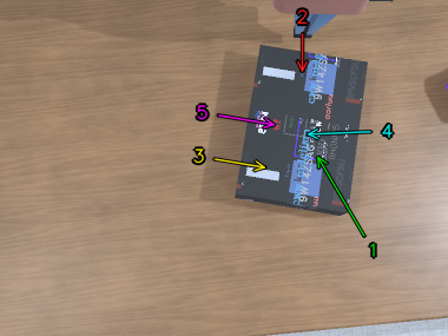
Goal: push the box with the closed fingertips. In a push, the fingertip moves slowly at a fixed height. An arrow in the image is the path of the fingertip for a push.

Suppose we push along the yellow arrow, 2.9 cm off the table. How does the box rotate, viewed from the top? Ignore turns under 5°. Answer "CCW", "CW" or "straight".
CCW
